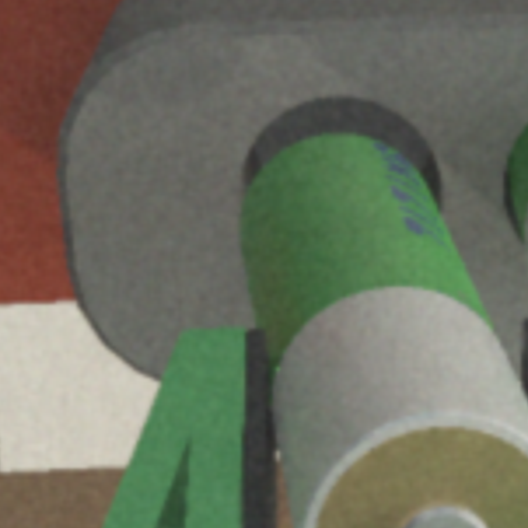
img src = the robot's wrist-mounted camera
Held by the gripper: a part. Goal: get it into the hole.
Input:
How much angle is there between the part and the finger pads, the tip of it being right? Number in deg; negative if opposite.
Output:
-6
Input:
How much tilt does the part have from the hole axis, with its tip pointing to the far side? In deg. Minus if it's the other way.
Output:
0
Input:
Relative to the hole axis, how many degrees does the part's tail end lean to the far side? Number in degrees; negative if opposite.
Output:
0
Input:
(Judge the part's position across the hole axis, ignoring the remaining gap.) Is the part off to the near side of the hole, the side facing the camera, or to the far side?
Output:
near
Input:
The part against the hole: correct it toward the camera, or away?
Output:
away
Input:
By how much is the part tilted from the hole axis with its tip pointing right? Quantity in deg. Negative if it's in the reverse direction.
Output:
-7
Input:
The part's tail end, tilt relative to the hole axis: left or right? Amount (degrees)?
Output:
Right, 7°
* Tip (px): [337, 227]
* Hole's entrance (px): [341, 195]
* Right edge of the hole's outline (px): [442, 199]
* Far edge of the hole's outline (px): [338, 290]
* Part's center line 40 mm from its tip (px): [412, 459]
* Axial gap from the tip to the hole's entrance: 12 mm
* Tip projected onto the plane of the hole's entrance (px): [338, 180]
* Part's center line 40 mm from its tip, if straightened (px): [330, 457]
